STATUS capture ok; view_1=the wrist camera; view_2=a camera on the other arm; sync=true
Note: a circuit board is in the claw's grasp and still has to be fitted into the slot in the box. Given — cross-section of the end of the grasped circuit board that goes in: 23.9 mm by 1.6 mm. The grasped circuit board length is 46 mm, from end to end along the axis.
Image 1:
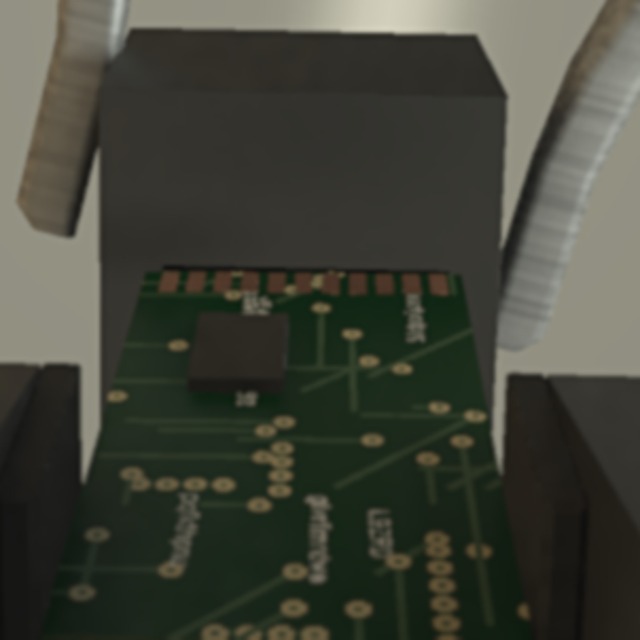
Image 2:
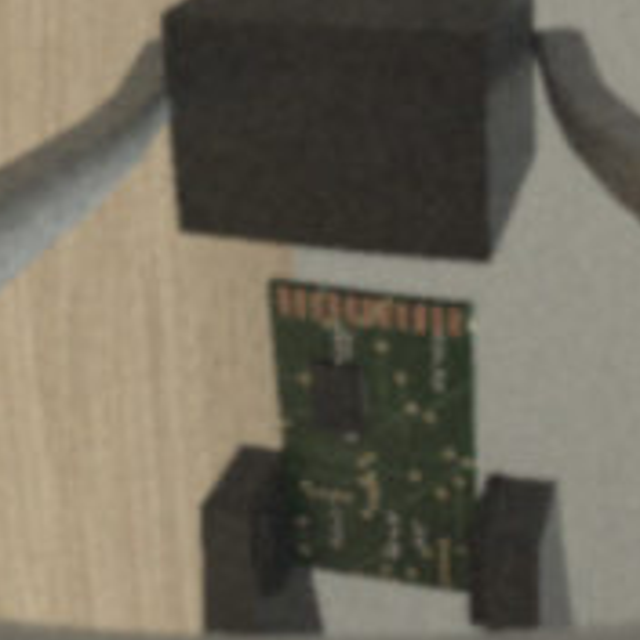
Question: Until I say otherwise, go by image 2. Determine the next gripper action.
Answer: Swing the circuit board's tail end 2.6° nearer to the camera, pivoting on its leading end. Move the circuit board 1.2 mm to the right and 3.8 mm further from the camera. Then guide it straight in.
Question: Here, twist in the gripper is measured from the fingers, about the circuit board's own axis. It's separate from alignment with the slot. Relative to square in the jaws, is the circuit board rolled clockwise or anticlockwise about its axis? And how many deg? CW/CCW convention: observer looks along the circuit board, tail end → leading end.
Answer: 1.1° anticlockwise
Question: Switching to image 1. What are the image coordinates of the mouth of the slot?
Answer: (303, 278)
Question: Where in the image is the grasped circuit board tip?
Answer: (303, 281)
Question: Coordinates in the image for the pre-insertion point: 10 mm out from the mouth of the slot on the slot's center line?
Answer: (303, 324)
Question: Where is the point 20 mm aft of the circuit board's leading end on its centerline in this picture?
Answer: (297, 405)
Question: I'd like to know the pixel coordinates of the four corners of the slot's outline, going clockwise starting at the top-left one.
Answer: (158, 264), (449, 270), (448, 292), (158, 286)
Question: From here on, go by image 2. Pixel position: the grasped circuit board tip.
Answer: (368, 292)
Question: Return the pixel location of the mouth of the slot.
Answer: (373, 190)
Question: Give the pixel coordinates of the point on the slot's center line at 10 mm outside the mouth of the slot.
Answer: (377, 267)
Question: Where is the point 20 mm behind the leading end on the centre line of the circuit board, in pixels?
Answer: (376, 429)
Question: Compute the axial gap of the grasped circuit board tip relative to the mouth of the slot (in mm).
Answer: 11.2
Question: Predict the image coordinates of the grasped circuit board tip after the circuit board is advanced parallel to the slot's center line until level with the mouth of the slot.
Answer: (363, 204)
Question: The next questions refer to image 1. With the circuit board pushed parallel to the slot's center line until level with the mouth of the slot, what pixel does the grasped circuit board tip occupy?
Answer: (303, 232)
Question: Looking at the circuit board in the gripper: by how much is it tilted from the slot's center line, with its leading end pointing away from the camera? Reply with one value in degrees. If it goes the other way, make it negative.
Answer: -2.4
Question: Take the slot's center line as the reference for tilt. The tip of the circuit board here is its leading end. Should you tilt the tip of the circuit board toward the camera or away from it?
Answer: away
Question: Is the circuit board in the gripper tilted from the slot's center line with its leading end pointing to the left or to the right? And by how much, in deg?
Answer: 1.0° right
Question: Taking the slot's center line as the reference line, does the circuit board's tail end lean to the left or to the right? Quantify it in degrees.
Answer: 1.0° left
